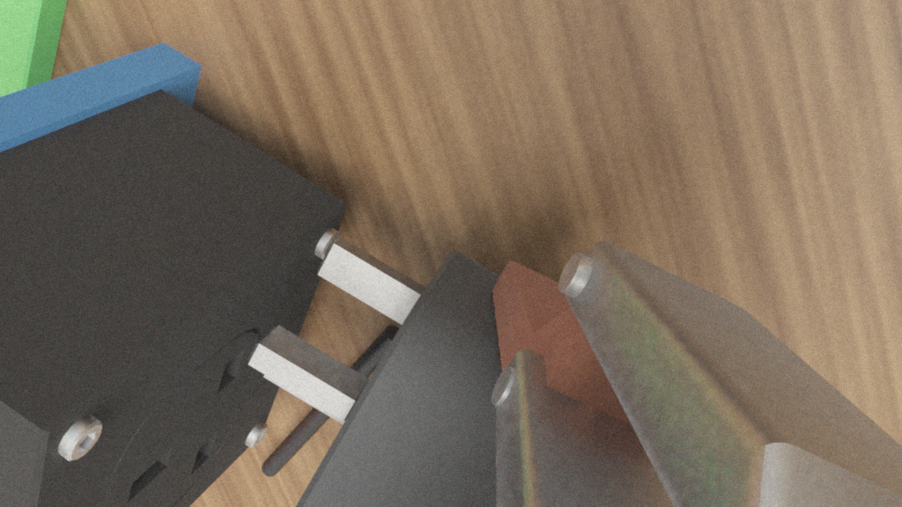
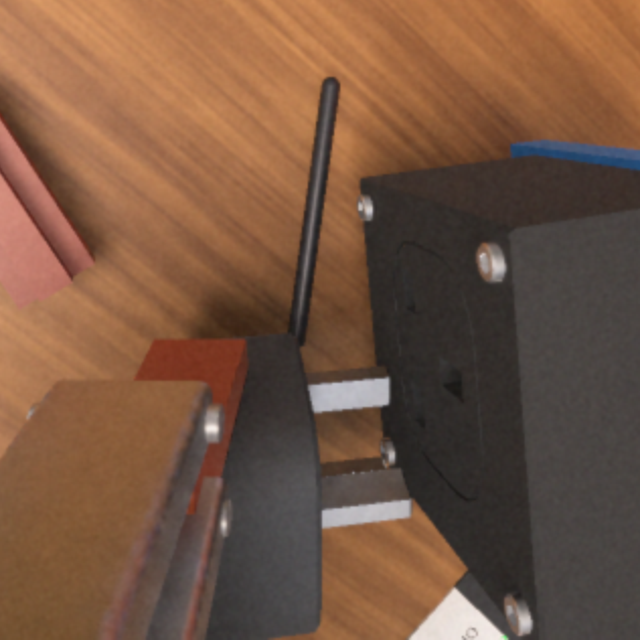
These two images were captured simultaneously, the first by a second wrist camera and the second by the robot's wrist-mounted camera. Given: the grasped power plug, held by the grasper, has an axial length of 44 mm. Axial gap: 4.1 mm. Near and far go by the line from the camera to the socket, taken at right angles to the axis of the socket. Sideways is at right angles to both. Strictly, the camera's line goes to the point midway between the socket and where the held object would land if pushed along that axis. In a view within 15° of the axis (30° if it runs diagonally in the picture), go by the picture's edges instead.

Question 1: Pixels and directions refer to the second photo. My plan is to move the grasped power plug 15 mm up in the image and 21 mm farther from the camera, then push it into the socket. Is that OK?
No. That move goes the wrong way. Swing the grasped power plug's rear end 6° down in the image and 5° closer to the camera, pivoting on its tip. Twist it 16° counterclockwise, as seen from its rear end. Move the grasped power plug 15 mm up in the image and 21 mm closer to the camera. Then guide it straight in.
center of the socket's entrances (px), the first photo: (181, 446)
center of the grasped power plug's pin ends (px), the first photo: (278, 325)
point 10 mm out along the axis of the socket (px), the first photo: (230, 479)
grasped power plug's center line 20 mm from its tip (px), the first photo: (385, 389)
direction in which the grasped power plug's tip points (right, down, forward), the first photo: [-0.86, -0.51, 0.02]
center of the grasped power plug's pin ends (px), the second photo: (398, 463)
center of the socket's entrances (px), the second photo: (433, 364)
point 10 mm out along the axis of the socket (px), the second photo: (379, 375)
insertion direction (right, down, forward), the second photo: [0.95, -0.12, 0.28]
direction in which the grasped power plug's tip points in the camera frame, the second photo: [0.98, -0.05, 0.17]
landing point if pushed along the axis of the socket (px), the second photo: (418, 458)
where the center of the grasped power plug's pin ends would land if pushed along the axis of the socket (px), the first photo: (258, 312)
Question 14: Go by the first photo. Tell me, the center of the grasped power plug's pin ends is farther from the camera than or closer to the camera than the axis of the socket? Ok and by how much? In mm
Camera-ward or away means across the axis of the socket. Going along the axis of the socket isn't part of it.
9 mm closer
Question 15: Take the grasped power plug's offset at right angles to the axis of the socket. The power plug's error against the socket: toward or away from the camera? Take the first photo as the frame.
Toward
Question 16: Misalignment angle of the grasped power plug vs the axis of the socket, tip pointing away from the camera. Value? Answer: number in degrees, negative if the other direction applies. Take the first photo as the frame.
-7
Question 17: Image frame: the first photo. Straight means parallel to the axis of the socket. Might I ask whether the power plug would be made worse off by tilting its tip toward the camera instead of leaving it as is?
Yes
